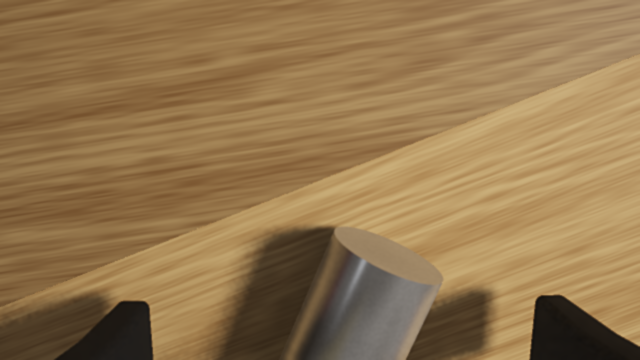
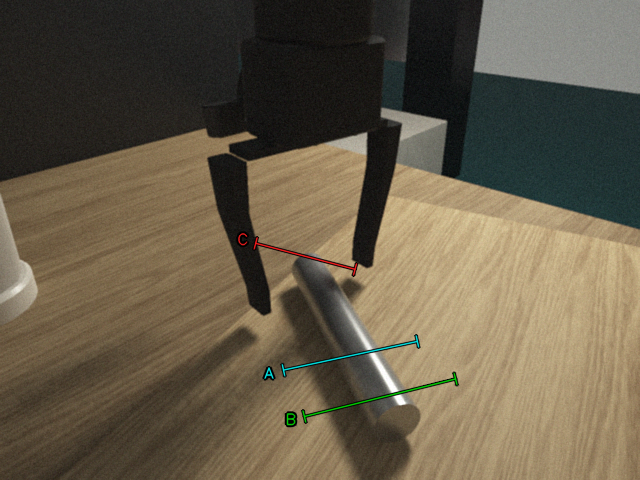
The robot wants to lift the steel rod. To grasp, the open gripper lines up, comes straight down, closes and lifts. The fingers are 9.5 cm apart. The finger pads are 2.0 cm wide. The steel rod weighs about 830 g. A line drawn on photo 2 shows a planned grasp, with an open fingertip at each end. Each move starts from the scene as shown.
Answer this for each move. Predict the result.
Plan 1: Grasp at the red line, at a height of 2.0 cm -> A finger catches its edge, and pushes it aside.
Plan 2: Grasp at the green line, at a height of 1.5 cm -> It swings in the fingers, since they grip too far from its center of mass.
